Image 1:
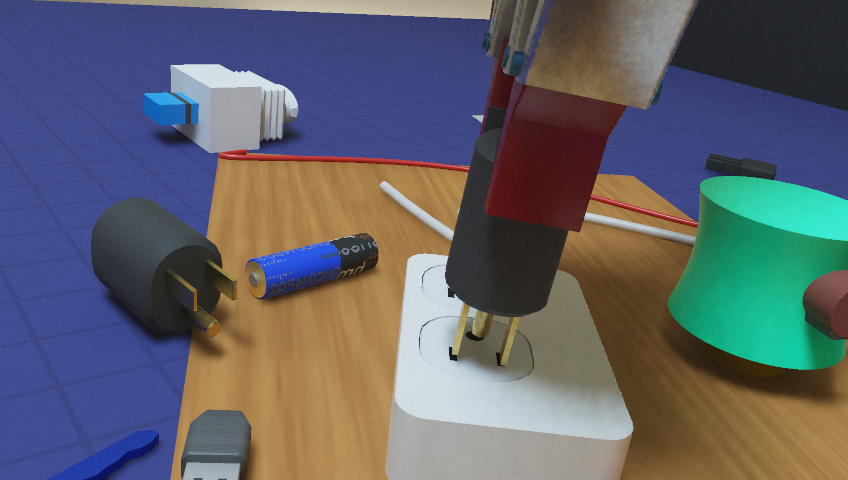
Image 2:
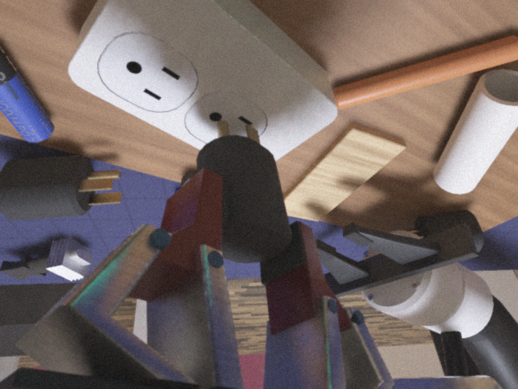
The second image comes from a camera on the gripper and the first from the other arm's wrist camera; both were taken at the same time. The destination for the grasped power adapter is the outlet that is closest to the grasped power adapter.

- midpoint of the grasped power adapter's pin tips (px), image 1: [479, 344]
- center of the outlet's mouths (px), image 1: [475, 346]
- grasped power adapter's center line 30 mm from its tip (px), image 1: [506, 243]
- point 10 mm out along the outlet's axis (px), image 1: [481, 314]
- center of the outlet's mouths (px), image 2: [226, 123]
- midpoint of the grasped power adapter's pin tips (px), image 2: [232, 130]
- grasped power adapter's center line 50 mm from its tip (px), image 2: [245, 230]
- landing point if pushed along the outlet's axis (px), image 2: [232, 126]
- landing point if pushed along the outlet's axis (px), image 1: [477, 352]

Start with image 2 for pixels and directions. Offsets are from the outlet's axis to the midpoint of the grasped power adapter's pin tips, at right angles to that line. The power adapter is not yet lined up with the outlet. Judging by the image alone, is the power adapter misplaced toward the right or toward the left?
Toward the right

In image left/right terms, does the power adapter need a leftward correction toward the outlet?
Yes

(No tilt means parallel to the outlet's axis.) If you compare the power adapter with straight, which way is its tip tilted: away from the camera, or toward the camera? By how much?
Away from the camera, 3 degrees

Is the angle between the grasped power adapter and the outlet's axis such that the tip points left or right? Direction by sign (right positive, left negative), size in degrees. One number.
-3

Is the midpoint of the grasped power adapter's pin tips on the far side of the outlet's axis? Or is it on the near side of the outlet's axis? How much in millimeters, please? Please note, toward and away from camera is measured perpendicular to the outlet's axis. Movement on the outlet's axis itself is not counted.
far side, 1.8 mm

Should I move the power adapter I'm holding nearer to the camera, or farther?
I should move it nearer.

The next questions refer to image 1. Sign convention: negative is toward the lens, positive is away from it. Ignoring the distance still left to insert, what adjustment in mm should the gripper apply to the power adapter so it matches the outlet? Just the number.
3.0
